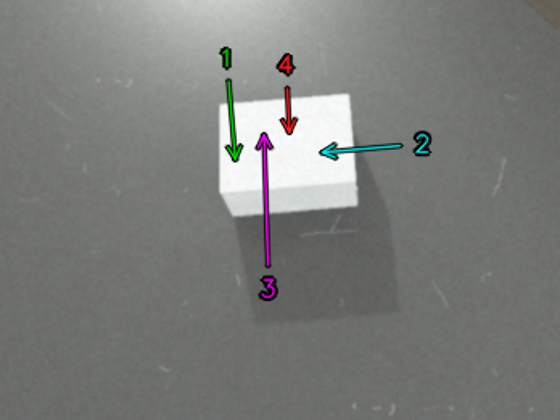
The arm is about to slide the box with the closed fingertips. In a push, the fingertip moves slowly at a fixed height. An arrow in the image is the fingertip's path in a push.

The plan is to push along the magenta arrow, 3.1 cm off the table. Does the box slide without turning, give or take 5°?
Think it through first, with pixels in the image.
The push goes from (268, 265) to (264, 135).
In the image, it goes mostly up.
The center of mass is at (290, 156). Projected to the push's height, it's at (288, 149).
The push's line passes left of the center of mass.
Pushing up, left of the center of mass, turns it clockwise.
Answer: No
